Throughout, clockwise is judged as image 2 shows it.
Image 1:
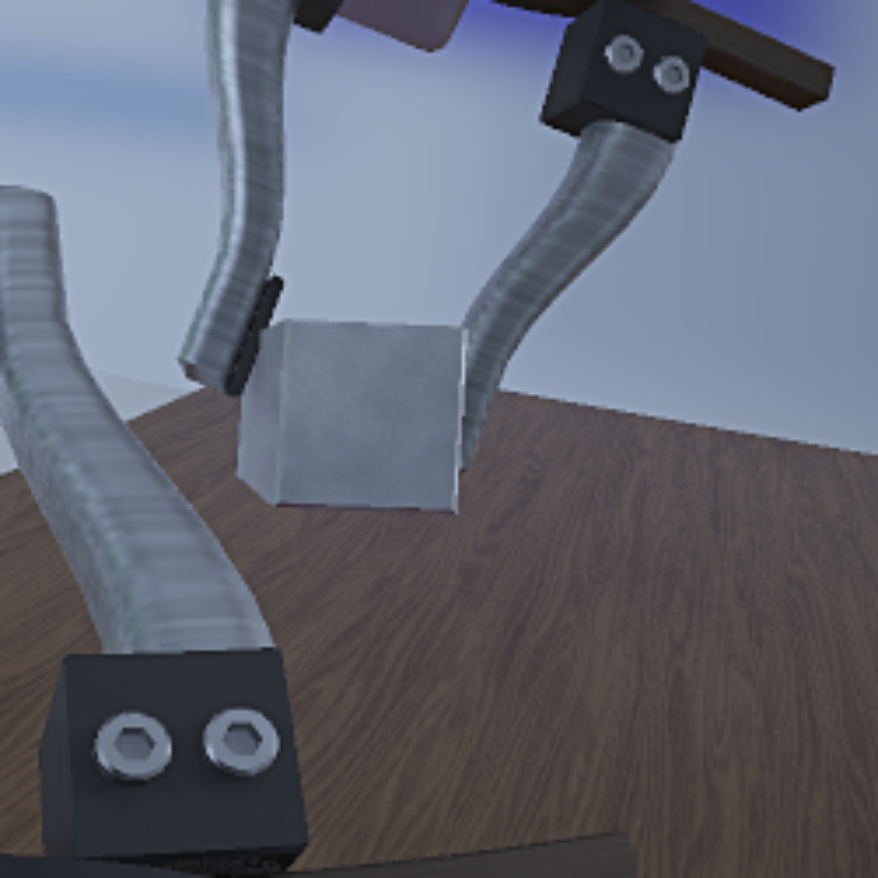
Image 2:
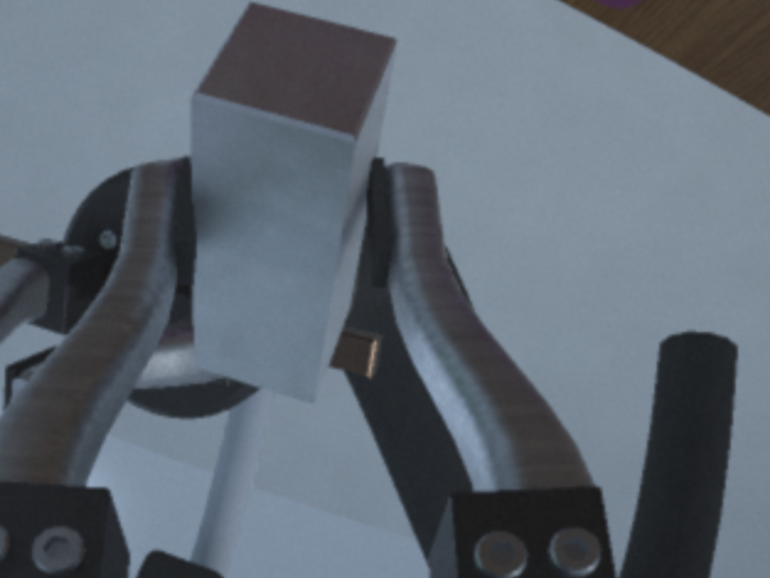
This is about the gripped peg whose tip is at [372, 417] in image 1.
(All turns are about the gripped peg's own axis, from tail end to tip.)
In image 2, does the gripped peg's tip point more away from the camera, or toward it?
away
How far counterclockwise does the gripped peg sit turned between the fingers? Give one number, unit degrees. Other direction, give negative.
-18
